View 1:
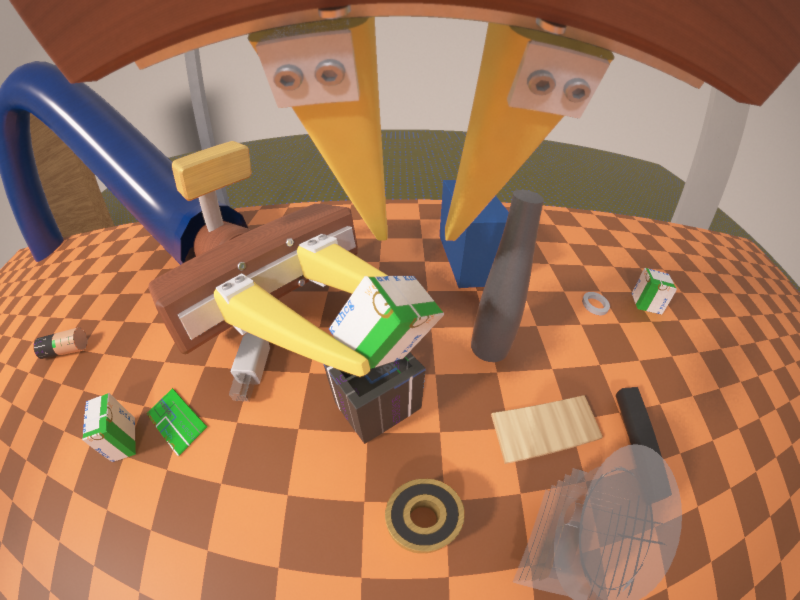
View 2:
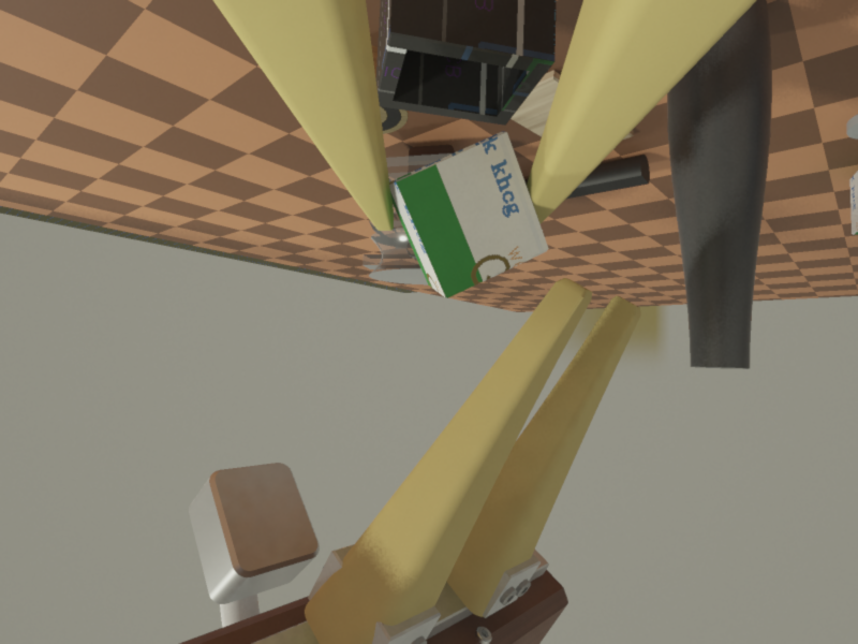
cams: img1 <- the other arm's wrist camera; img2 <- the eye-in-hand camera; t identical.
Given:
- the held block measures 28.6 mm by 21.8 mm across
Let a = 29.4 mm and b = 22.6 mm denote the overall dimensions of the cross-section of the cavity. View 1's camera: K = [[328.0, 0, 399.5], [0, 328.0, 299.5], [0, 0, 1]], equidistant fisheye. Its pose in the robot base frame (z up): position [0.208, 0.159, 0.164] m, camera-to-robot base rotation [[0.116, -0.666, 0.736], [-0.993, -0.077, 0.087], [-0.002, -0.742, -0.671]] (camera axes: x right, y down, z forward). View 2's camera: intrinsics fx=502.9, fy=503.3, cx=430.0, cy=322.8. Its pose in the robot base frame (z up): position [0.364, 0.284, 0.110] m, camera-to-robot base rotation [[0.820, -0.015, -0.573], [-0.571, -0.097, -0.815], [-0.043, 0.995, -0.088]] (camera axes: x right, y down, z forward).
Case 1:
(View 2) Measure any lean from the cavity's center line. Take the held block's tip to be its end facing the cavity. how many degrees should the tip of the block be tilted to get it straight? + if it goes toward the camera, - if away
-23°
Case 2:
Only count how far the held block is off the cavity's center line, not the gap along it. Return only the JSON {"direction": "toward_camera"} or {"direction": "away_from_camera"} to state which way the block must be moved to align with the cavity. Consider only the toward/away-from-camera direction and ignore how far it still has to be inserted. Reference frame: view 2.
{"direction": "toward_camera"}
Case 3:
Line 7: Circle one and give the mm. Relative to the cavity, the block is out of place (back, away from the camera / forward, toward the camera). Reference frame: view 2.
Back, away from the camera, 1.1 mm
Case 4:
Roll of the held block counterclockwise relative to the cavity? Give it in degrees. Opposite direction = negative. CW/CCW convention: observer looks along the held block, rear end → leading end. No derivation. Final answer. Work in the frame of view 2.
4
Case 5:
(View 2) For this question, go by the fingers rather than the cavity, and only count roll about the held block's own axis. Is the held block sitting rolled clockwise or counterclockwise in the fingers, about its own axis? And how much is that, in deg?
clockwise, 12°
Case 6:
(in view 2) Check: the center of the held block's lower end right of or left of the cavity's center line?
left
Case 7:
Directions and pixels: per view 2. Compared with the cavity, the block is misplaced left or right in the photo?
Left
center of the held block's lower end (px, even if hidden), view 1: (367, 345)
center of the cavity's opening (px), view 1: (373, 365)
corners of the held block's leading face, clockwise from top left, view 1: (330, 330), (375, 322), (400, 358), (356, 372)
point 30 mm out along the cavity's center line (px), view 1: (368, 320)
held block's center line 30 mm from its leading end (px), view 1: (406, 296)
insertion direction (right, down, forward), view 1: [0.00, 0.74, 0.67]
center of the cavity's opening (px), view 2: (456, 86)
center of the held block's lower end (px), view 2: (440, 159)
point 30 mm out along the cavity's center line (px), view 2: (452, 203)
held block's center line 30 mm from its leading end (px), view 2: (484, 267)
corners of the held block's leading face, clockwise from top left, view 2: (386, 183), (396, 178), (502, 131), (477, 142)
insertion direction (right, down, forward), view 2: [0.04, -1.00, 0.09]
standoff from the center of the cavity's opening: 18.4 mm
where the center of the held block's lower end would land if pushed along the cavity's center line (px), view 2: (443, 88)
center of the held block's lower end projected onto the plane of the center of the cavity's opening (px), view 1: (370, 370)
